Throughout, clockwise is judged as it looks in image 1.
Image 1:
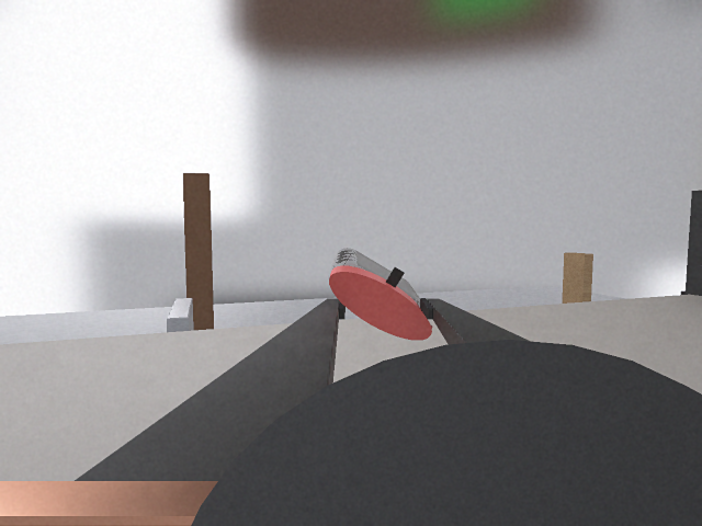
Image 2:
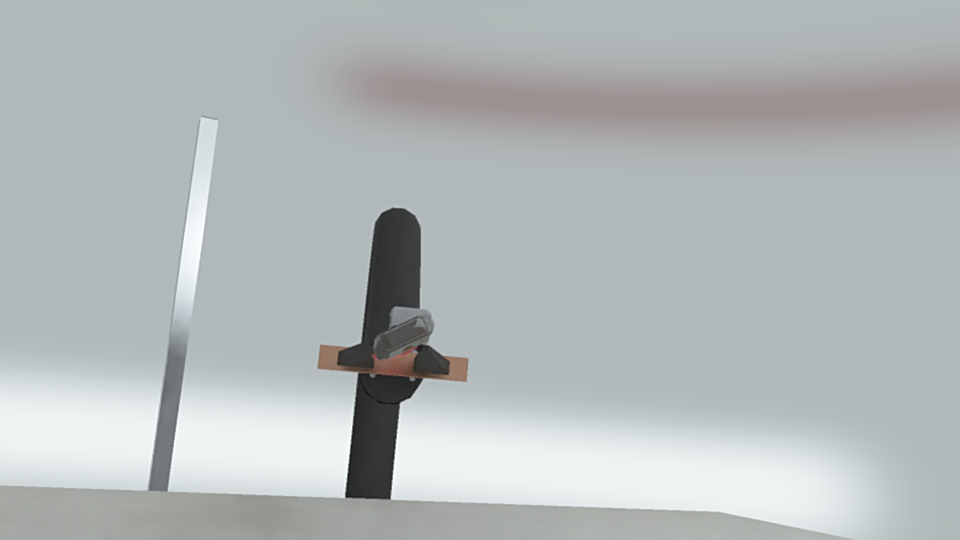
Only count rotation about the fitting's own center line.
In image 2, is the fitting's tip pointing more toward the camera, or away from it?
Toward
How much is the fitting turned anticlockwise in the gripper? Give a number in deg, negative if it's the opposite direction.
-31
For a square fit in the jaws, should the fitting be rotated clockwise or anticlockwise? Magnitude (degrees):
31° anticlockwise
